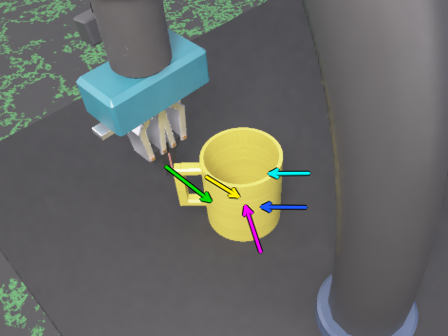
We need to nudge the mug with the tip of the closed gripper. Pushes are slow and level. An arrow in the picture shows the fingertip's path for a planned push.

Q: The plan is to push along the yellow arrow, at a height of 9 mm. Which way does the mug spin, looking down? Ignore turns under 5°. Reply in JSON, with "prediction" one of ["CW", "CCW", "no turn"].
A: {"prediction": "CW"}
